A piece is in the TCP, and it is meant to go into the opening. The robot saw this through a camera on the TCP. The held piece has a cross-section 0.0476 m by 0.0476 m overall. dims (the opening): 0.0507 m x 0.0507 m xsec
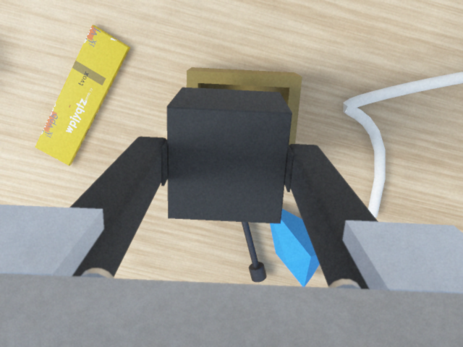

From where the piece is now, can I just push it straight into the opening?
No. Swing the piece's back end 2 degrees up in the image, pivoting on its leading end. Shift the piece 6.9 mm right and 2.4 mm down in the image. Then push it straight in.

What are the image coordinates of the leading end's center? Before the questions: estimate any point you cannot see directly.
[228, 136]

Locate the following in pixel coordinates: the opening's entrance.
[241, 130]

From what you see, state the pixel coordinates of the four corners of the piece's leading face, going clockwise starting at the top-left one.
[183, 88], [277, 93], [270, 180], [183, 176]

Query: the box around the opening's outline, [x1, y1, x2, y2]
[196, 82, 289, 174]

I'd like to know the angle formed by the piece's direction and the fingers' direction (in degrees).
2

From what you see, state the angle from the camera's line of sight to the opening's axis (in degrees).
13

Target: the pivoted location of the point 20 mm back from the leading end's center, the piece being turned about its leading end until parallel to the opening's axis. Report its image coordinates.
[228, 146]

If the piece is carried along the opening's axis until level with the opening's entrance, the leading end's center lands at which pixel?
[229, 126]

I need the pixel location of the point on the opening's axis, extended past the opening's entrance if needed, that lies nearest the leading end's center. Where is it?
[242, 140]
